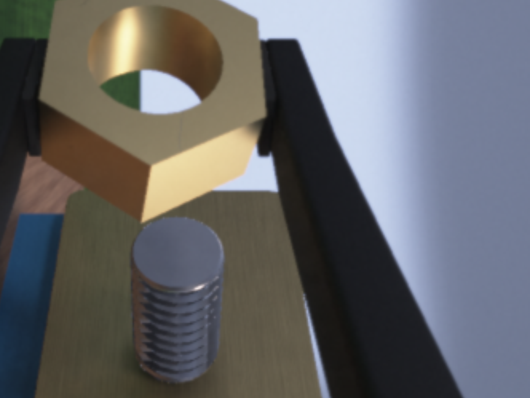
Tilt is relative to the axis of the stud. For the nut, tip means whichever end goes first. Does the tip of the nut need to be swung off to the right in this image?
Yes.

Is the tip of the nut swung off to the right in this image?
No.

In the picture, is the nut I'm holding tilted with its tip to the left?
Yes

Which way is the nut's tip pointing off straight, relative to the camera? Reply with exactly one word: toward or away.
away

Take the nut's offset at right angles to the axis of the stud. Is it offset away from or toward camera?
Toward

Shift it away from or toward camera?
Away

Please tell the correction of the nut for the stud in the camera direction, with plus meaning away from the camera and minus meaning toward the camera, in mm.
+10.4 mm

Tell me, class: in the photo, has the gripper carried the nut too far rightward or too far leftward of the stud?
It has carried it too far leftward.

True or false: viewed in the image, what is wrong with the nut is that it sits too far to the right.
False

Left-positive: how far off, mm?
6.8 mm
